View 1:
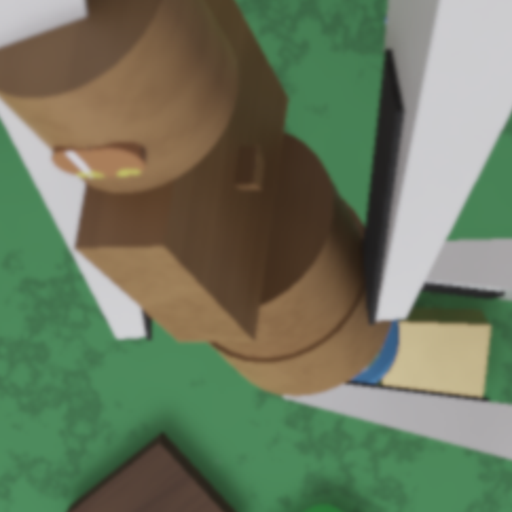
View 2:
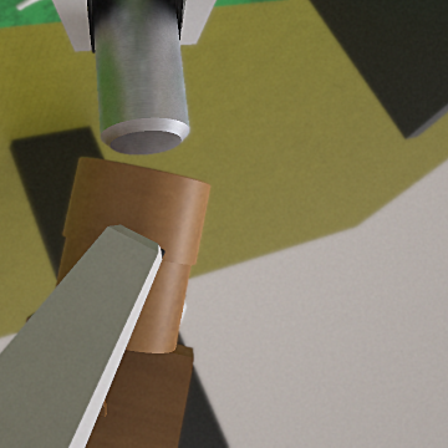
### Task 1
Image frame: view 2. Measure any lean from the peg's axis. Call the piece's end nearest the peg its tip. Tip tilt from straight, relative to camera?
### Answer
14° toward the camera.
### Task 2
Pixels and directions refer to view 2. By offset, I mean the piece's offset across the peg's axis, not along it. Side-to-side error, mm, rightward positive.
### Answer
-1 mm
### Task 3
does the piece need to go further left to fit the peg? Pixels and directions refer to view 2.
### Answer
no
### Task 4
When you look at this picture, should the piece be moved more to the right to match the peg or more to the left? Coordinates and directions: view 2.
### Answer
right
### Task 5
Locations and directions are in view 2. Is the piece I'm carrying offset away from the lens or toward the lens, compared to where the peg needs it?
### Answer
It's offset away from the lens.
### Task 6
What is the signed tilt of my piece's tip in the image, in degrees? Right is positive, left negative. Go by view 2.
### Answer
16°
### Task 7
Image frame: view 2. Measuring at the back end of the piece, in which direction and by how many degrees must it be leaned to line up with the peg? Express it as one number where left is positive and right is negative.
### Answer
-16°
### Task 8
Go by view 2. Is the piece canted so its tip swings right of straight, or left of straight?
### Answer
Right
